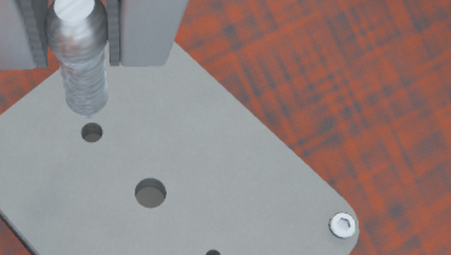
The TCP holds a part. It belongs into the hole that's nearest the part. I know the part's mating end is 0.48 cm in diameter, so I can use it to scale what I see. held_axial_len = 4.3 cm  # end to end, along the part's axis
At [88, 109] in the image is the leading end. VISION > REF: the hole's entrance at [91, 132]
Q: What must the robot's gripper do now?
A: It's lined up and straight, so guide it straight in.
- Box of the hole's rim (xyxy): [80, 122, 102, 142]
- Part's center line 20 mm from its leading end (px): [82, 68]
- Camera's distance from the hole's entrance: 17.1 cm
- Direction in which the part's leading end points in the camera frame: [0.00, 0.36, 0.93]
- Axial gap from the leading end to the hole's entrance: 1.39 cm
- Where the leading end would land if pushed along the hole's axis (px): [91, 132]
